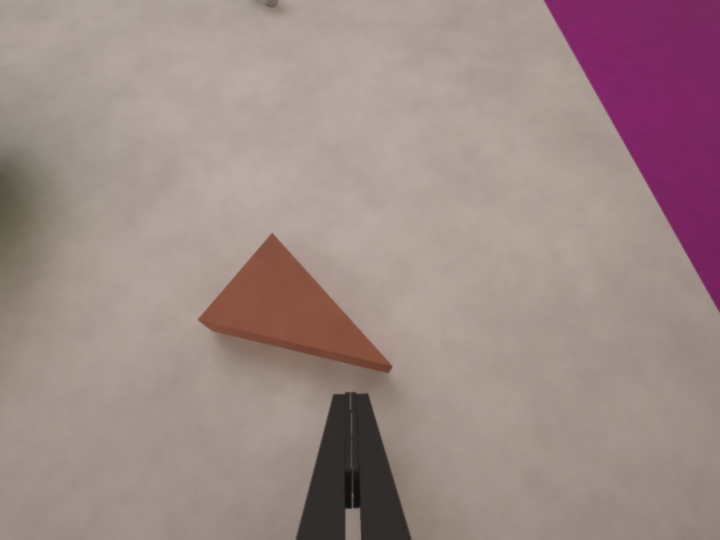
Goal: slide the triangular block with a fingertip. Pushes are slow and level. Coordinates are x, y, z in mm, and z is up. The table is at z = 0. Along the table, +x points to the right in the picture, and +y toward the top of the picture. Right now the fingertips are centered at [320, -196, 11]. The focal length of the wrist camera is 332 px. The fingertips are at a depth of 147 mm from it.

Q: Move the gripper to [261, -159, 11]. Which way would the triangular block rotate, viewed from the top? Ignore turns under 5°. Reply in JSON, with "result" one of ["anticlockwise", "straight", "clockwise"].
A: {"result": "clockwise"}
